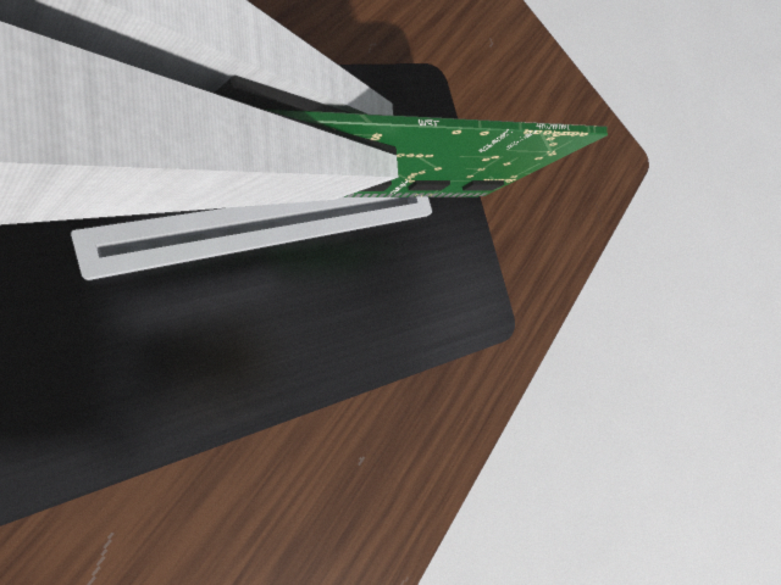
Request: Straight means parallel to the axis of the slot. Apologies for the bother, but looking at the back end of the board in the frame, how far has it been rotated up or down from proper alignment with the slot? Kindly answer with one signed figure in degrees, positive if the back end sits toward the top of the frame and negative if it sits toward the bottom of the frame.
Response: -6°

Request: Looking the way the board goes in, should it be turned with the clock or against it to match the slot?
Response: Against it

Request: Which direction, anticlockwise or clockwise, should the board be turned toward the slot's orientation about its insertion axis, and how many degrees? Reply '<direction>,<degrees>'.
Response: anticlockwise,10

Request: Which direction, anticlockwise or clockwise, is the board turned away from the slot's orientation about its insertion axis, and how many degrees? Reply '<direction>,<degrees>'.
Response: clockwise,10

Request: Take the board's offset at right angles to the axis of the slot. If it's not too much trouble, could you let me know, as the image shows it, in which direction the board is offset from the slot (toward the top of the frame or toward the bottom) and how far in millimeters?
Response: Toward the top of the frame, 2 mm

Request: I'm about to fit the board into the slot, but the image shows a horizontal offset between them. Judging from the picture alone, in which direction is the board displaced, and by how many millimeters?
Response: Right, 7 mm.

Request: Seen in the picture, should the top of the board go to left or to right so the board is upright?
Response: right

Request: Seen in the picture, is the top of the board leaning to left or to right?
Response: left

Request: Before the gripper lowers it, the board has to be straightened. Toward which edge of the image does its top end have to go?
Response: Right
